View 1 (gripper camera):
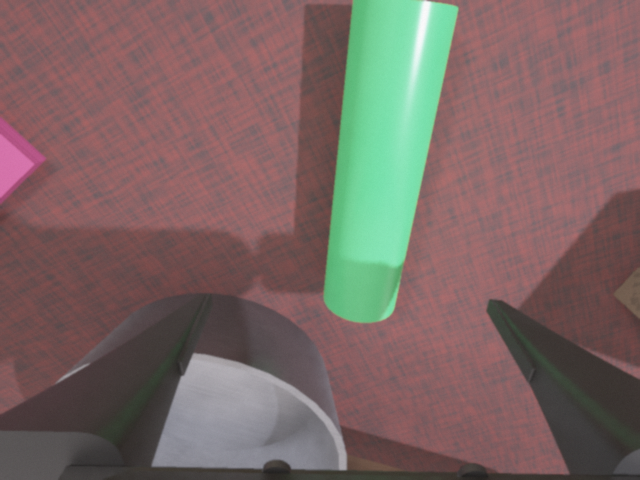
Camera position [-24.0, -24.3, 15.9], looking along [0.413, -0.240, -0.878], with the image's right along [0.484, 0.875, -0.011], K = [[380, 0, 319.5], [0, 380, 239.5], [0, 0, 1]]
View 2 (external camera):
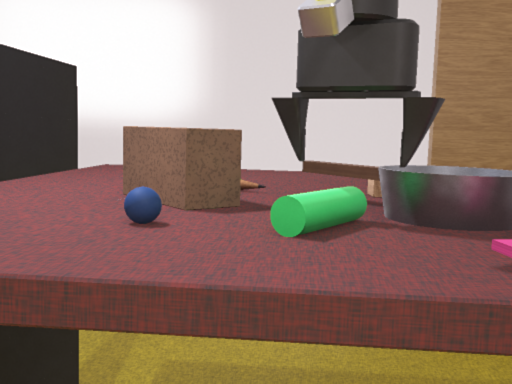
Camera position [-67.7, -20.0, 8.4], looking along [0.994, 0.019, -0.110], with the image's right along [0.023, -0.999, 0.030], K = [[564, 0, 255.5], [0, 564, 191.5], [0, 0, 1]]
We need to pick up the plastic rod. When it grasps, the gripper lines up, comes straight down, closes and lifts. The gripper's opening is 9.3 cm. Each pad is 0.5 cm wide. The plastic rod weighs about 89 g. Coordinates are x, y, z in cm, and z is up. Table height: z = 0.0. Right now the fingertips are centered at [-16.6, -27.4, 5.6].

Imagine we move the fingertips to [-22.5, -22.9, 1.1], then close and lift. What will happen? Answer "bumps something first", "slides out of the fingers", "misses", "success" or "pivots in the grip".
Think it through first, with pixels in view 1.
Open fingertips: [246, 52] and [513, 57]
Their height above the table: 1.1 cm
Way in: clear.
The fingers overlap it by 2.2 cm from their tips.
Width at the pads: 3.2 cm
Once gripped, the pads press on it head-on.
Weight: about 89 g
Center of mass: [377, 179], 4.4 cm horizontally from the middle of where it's gripped
The pads can hold that.
Answer: success

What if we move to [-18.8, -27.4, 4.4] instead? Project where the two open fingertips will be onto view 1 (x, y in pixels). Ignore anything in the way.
[182, 233] and [455, 238]
